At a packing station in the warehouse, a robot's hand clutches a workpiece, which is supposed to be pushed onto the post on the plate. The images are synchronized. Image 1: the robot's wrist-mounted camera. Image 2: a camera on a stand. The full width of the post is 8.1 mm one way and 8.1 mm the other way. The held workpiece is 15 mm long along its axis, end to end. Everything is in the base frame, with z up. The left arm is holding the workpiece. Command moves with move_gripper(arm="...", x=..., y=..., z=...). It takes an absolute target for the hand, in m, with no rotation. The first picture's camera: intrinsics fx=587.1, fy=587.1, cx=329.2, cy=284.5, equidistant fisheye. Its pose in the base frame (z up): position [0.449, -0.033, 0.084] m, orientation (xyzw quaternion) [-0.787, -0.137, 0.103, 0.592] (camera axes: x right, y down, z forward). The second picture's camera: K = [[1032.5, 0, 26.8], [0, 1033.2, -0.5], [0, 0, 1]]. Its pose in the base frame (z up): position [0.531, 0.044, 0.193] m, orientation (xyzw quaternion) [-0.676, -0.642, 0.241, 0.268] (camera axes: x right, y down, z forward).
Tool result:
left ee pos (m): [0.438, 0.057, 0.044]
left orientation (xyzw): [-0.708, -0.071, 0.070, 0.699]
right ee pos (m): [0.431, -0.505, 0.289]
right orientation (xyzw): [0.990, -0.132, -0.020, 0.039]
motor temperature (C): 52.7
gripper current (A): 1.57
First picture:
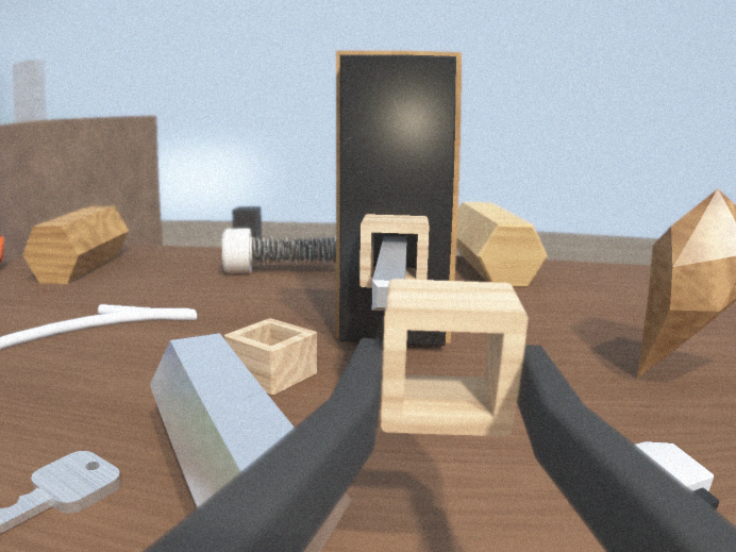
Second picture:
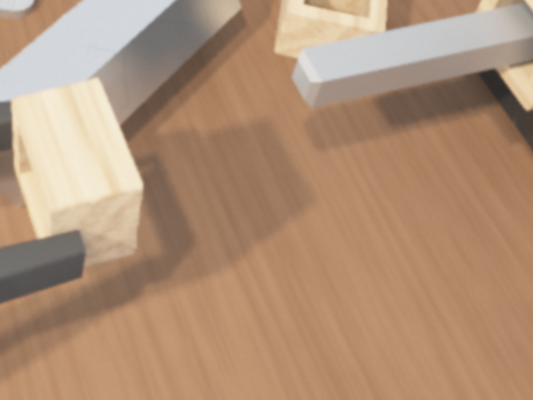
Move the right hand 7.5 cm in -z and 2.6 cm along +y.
move_gripper(arm="right", x=0.431, y=-0.479, z=0.214)
